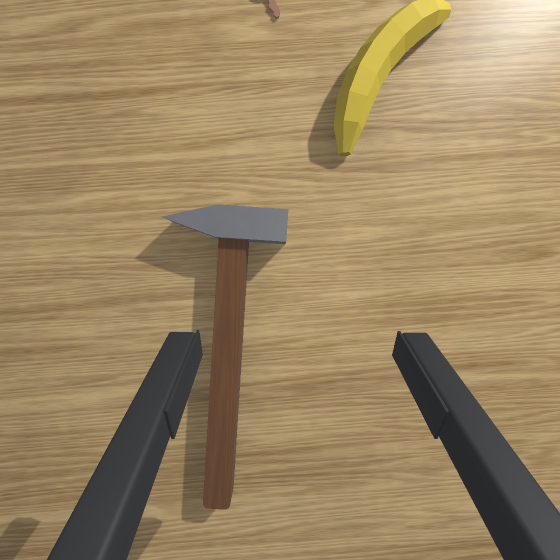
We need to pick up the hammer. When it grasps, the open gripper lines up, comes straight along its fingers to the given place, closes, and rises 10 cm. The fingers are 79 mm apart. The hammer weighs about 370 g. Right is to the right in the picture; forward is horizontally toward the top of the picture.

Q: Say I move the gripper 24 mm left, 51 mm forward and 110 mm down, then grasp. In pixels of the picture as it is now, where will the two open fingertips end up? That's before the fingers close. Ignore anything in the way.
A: [207, 242] and [308, 242]

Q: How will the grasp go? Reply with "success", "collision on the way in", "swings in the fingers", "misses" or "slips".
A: success

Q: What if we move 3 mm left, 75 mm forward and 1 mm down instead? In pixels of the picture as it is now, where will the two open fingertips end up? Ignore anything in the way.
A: [193, 157] and [389, 159]

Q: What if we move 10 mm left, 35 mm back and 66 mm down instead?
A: [213, 370] and [337, 371]

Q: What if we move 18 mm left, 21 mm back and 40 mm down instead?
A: [186, 362] and [331, 362]

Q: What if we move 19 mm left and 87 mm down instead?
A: [207, 311] and [318, 311]
